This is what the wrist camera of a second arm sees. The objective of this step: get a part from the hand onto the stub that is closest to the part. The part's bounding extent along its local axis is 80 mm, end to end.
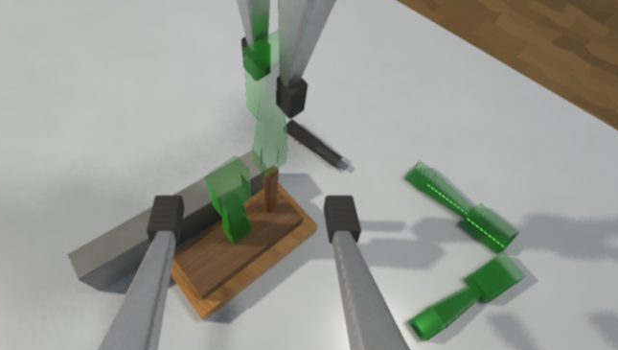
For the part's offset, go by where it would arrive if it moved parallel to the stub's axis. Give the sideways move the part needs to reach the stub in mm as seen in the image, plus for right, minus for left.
+1.2 mm
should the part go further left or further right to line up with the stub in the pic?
further right
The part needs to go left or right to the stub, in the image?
Right
